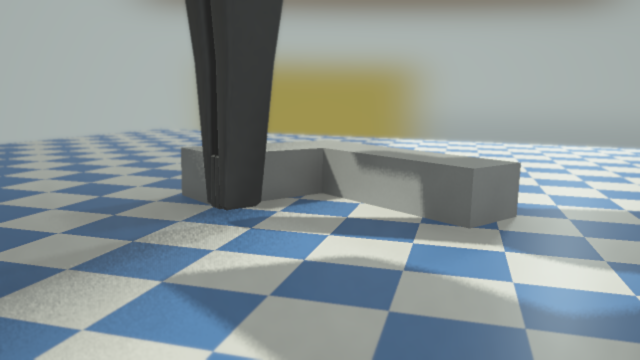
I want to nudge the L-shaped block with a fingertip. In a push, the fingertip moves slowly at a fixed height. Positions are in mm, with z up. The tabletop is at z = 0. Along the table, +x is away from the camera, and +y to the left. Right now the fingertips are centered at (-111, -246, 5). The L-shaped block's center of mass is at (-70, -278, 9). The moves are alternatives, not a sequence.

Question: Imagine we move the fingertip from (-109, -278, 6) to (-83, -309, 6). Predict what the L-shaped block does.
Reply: It slides, and turns counterclockwise by about 25° (seen from above).

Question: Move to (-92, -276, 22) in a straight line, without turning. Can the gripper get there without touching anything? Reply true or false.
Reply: true

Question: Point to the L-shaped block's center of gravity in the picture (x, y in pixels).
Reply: (340, 173)

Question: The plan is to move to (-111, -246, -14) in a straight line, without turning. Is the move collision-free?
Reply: No

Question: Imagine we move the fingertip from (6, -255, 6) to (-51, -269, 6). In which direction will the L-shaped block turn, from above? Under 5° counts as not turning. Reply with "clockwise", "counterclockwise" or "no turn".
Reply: no turn

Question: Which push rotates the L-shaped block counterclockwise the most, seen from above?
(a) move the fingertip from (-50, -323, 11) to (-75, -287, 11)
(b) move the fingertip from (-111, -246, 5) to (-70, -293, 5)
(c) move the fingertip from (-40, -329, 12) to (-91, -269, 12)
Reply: (b)

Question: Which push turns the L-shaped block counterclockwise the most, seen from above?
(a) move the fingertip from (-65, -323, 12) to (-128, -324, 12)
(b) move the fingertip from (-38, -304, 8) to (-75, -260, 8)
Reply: (b)

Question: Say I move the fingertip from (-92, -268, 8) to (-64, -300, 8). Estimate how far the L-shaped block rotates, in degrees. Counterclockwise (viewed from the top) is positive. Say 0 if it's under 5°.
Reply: 17

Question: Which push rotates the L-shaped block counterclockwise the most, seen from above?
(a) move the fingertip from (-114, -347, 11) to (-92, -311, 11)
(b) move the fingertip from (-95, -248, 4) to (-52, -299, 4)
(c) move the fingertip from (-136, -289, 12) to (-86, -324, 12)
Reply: (c)
